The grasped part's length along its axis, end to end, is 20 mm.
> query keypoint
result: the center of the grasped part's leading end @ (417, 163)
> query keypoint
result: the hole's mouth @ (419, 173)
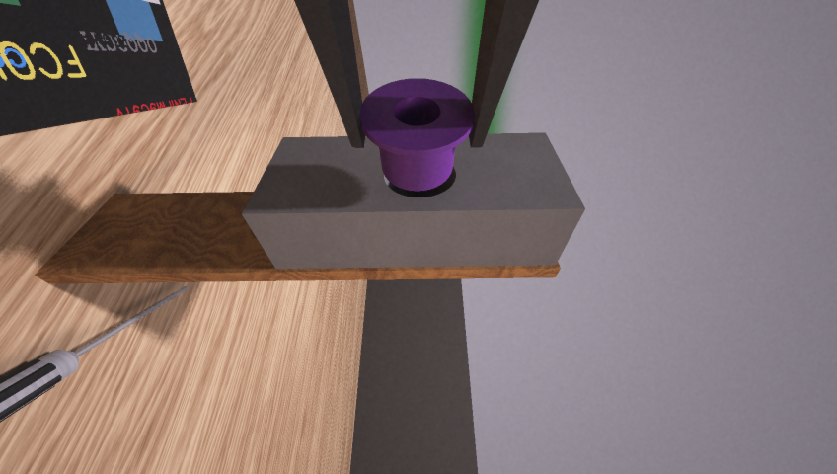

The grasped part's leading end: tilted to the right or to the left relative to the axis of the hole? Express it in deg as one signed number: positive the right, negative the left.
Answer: -1
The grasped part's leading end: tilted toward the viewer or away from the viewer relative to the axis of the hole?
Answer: away
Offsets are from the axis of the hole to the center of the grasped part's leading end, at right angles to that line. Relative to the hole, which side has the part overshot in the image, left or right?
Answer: Left
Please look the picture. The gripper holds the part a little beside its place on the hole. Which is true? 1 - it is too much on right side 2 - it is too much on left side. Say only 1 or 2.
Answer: 2
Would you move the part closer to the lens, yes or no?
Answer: No
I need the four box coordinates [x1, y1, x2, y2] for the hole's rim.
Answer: [384, 153, 455, 197]
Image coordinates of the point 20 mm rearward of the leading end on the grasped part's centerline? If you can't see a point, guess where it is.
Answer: (417, 111)
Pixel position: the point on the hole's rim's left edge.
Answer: (384, 174)
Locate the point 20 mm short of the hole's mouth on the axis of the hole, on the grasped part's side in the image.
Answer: (418, 123)
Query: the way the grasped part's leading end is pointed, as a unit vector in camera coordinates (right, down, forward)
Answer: [0.00, 0.54, 0.84]
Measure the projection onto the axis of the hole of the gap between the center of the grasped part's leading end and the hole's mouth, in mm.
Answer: 9 mm
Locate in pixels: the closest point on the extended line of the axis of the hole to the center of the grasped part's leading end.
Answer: (419, 151)
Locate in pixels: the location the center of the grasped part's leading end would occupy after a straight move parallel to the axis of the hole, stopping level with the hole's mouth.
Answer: (417, 185)
